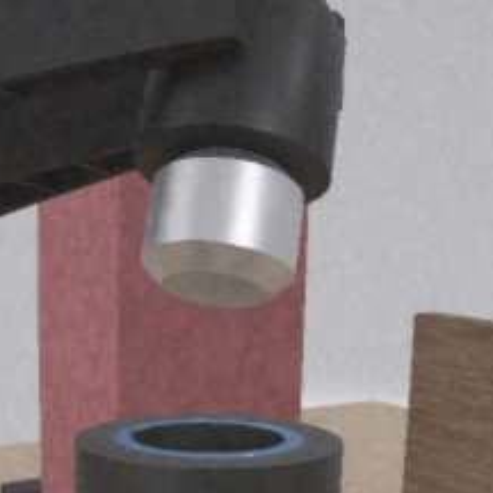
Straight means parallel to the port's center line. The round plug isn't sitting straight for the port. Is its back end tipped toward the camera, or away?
Away
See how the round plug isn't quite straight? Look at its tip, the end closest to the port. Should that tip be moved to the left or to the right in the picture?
Right
